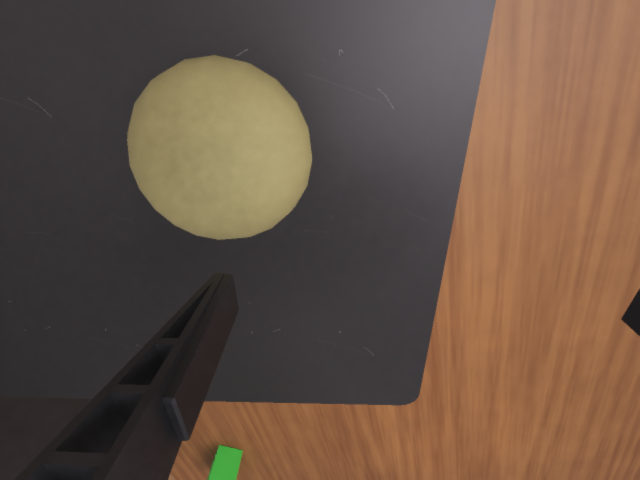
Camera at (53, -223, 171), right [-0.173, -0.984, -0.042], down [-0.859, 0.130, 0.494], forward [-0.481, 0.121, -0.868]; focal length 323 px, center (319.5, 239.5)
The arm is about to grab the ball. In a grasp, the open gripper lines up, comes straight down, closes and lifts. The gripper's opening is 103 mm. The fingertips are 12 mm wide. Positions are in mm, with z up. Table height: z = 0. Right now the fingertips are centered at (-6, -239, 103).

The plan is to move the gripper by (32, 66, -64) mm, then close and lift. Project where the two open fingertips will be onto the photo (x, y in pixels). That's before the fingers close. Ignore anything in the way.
(104, 153) and (349, 154)

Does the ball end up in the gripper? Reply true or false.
true

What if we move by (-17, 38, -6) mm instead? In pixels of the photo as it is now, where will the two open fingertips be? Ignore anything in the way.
(146, 332) and (467, 341)

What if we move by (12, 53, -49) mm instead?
(134, 206) and (391, 209)

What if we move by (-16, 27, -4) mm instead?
(173, 331) and (506, 340)
